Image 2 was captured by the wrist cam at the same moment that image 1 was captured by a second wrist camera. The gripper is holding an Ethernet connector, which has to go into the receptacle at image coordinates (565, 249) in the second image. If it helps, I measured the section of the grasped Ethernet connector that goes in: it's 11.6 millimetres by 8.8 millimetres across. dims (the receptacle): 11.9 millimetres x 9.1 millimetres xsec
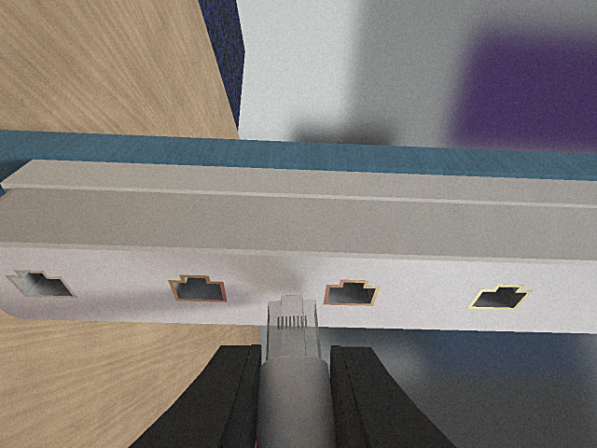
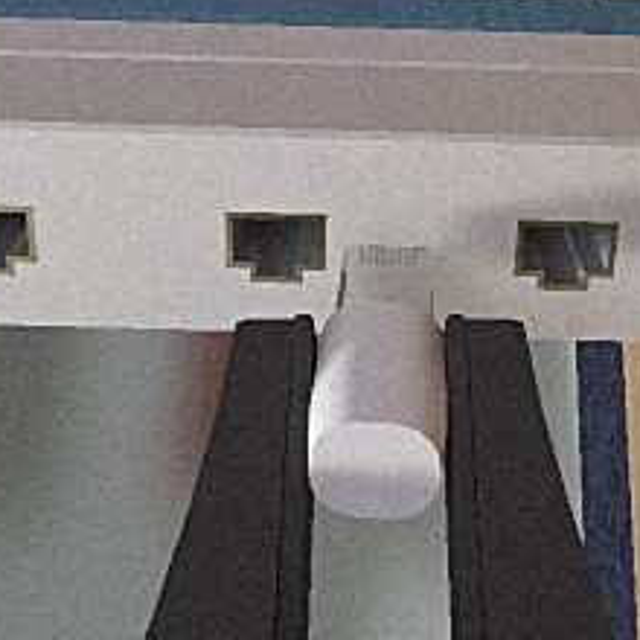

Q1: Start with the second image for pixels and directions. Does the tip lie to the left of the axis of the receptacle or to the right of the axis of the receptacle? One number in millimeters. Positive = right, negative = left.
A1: -24
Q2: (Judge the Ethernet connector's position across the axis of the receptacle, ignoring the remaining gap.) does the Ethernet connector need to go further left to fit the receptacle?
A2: no
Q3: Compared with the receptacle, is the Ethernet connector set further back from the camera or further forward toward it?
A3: Further forward
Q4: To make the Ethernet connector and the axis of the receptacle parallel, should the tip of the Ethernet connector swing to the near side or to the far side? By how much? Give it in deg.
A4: 1° to the near side
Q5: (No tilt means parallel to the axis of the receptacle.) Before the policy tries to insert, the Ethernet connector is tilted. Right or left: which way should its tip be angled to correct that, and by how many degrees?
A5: Left, 3 degrees
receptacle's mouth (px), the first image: [198, 291]
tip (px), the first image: [291, 307]
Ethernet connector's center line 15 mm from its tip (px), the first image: [293, 368]
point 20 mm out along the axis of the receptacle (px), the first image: [174, 369]
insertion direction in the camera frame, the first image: [0.00, -0.65, 0.76]
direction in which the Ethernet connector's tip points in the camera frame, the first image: [-0.05, -0.65, 0.76]
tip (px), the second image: [388, 267]
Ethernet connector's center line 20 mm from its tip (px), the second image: [380, 376]
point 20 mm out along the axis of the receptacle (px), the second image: [598, 351]
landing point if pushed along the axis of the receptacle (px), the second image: [388, 247]
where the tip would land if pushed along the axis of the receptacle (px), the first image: [292, 292]
